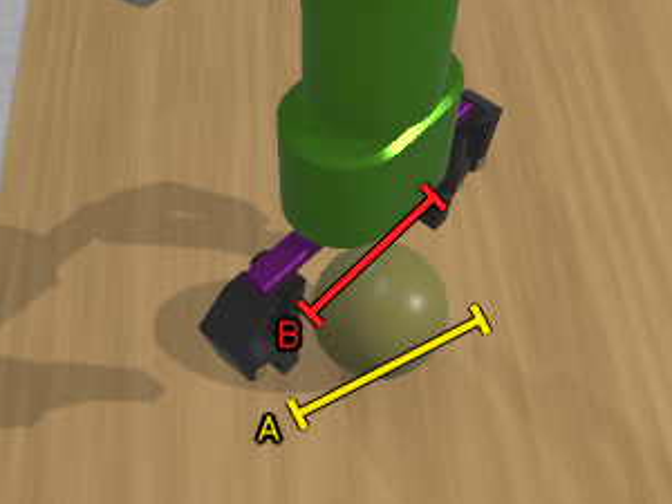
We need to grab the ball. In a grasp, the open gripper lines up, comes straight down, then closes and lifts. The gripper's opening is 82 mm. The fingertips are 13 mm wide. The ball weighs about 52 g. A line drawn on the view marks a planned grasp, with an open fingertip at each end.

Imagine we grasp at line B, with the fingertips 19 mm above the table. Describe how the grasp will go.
A finger hits the ball on the way in.
